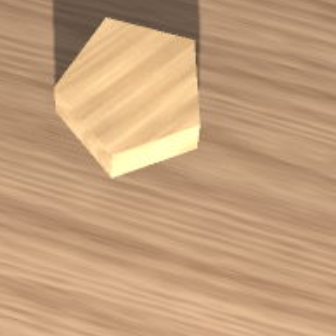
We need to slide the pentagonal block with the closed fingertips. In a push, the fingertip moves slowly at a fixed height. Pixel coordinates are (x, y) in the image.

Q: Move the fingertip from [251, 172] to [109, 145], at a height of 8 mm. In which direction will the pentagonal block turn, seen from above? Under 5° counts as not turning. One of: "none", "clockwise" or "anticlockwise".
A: clockwise
